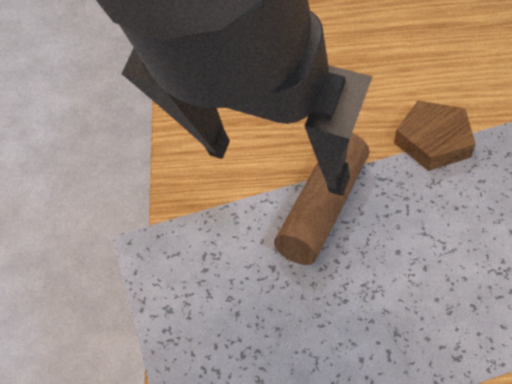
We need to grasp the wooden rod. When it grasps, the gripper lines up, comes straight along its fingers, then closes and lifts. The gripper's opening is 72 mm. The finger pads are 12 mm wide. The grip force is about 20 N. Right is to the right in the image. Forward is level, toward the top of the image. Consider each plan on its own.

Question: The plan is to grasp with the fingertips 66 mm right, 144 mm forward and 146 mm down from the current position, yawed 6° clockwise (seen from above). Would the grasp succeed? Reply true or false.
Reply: true

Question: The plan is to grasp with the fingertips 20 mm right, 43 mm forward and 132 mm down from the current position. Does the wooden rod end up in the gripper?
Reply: No

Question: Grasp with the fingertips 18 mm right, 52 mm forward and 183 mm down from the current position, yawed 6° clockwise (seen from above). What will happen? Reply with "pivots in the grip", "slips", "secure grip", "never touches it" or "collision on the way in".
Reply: collision on the way in

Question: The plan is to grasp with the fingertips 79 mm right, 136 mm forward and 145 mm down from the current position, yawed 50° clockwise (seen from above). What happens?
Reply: It slips out as the fingers close.

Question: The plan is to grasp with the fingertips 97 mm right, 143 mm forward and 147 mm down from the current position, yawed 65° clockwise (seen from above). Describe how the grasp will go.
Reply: The fingers miss it, and close on air.

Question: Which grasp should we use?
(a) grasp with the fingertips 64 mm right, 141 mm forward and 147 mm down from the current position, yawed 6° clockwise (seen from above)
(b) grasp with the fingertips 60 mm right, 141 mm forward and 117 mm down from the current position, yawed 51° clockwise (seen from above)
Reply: (a)
